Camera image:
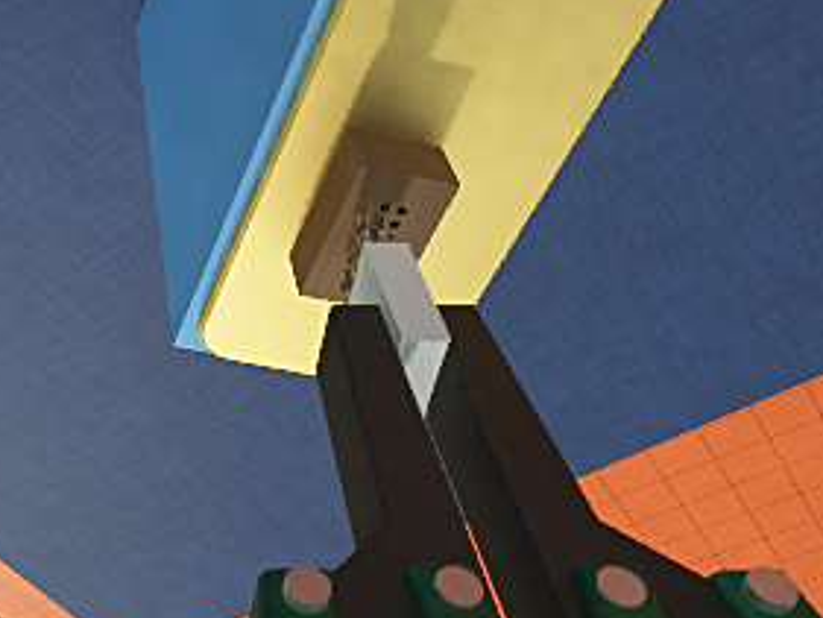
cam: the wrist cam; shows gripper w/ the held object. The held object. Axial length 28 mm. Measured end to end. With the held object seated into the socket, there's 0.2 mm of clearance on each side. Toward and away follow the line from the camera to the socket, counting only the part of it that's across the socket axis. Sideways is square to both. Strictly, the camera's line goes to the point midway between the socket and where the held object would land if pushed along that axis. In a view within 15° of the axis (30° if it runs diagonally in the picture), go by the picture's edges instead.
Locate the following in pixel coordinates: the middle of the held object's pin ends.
(359,251)

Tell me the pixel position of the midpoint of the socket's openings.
(376,242)

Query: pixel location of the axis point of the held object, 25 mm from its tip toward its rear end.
(407,370)

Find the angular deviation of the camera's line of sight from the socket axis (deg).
40°

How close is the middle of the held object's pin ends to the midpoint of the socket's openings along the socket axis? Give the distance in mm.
3 mm

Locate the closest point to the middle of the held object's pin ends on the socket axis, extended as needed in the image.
(381,255)

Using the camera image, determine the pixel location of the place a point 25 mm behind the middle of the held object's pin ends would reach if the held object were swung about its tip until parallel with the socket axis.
(399,369)

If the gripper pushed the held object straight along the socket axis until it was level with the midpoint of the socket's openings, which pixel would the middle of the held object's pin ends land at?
(355,239)

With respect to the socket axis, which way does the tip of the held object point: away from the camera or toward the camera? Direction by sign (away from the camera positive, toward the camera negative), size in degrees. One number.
-1

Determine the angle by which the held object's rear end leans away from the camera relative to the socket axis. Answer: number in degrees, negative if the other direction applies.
1

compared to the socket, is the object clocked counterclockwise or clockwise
counterclockwise

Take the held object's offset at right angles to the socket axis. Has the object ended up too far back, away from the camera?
No

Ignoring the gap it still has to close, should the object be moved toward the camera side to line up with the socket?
No

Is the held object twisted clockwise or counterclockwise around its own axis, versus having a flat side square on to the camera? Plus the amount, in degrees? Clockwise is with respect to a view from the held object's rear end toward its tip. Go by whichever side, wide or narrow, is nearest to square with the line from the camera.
Clockwise, 27°

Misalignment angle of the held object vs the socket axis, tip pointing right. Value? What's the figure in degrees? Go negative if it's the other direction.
-2
